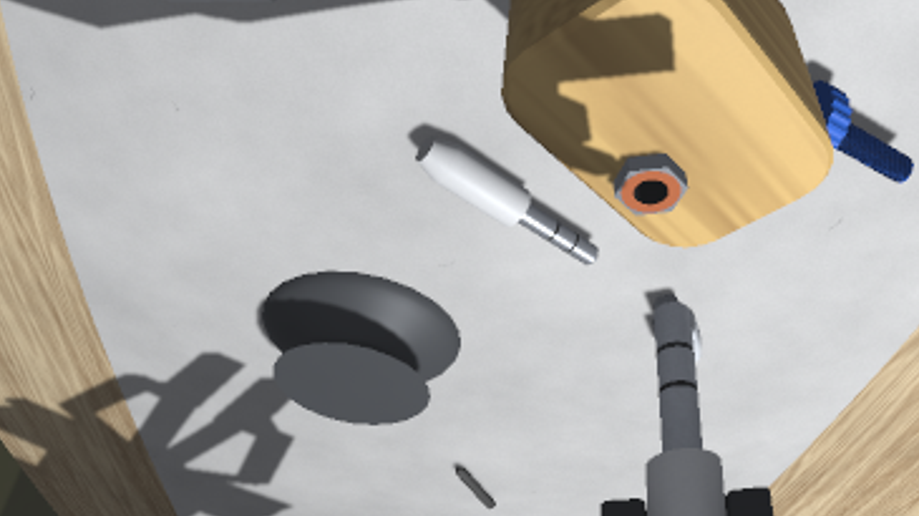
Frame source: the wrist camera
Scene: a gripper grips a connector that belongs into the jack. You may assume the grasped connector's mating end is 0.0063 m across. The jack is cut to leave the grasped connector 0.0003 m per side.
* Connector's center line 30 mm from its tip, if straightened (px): [684, 464]
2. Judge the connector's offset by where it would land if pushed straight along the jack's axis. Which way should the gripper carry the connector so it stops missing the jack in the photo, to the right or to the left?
It should carry it to the left.
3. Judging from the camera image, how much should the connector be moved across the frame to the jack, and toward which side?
1.8 mm toward the left
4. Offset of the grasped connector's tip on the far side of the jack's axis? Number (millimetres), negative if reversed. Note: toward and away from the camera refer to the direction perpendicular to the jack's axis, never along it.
+2.2
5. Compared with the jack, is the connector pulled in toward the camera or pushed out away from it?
Pushed out
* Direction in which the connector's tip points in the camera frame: [0.01, -0.69, 0.72]
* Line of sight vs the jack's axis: 47°
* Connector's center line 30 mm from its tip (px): [683, 464]
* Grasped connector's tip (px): [671, 308]
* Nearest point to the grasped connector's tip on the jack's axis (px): [660, 302]
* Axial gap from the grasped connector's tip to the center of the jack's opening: 26.2 mm
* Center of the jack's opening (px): [651, 192]
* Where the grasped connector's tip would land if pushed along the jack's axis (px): [660, 199]
